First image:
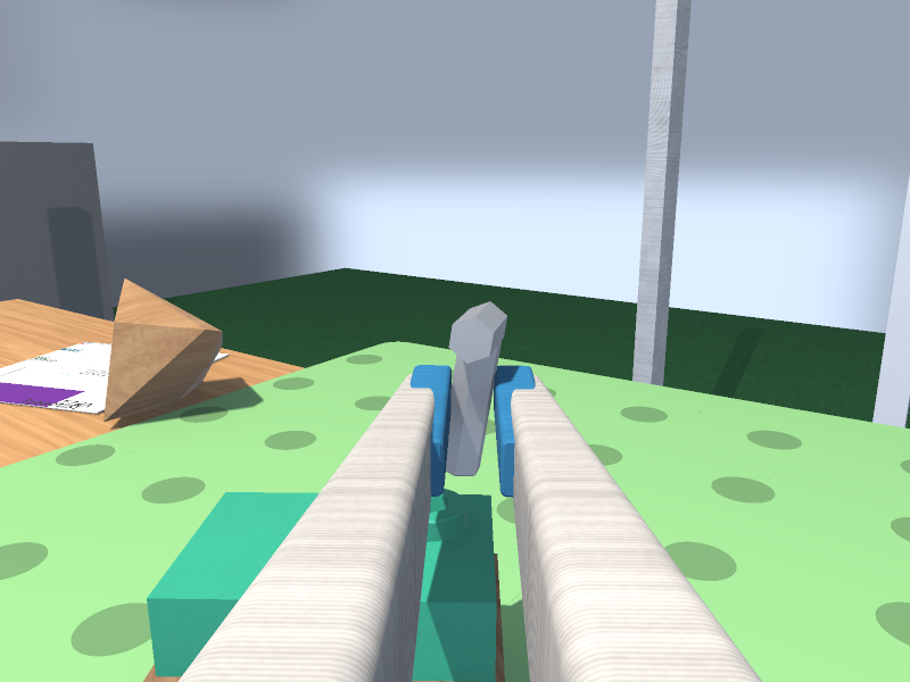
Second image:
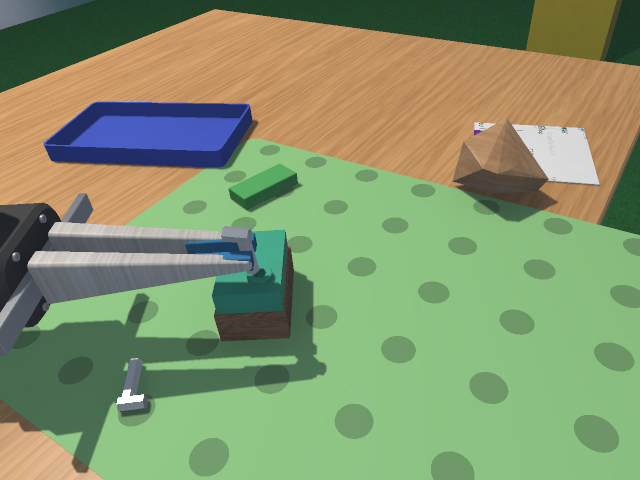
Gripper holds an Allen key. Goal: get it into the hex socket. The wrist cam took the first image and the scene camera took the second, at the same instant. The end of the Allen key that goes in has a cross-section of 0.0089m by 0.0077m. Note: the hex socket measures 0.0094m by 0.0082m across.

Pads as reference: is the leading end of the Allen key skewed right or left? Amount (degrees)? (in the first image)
Left, 9°

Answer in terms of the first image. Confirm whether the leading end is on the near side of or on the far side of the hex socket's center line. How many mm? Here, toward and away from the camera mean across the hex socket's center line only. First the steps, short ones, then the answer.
The first image: leading end at [459, 468], hex socket at [429, 503]
The second image: leading end at [252, 269], hex socket at [259, 273]
Let g be the gap along the axis, d the offset away from the first image's camera, and s the offset to the right in the first image
s ≈ 6.3 mm
In the first image it looks 6.8 mm out along the axis: 0.89 g + 0.45 d - 0.01 s = 6.8
In the second image it looks -3.3 mm across the axis (right is positive): 0.98 d - 0.18 s = -3.3
Solving: g = 8.8 mm, d = -2.2 mm
=> Near side, 2.2 mm

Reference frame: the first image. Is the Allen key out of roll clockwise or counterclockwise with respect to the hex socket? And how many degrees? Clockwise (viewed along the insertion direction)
Clockwise, 12°

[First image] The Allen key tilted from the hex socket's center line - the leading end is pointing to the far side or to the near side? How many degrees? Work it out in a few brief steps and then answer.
If it were straight, the Allen key would be seen about 66° from end-on
It's seen about 64° from end-on
Its top leans 66 - 64 = 2° to the near side, so its leading end points to the far side
=> Far side, 2°

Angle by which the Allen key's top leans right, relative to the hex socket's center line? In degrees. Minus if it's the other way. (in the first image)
+8

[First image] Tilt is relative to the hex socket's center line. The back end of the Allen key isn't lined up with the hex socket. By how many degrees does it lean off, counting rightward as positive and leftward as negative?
+8°

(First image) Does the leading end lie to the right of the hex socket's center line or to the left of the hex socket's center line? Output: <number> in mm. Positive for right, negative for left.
+6.3

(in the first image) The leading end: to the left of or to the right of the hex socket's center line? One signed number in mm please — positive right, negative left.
+6.3
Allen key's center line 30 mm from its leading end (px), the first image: [482, 329]
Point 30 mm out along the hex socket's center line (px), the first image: [427, 367]
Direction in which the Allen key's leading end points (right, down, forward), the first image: [-0.15, 0.95, 0.27]
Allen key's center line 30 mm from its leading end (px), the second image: [242, 235]
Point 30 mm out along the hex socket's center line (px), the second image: [251, 235]
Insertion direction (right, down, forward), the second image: [0.07, 0.77, 0.63]
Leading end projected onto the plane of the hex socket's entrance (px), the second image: [254, 280]
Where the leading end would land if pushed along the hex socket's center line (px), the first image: [459, 507]
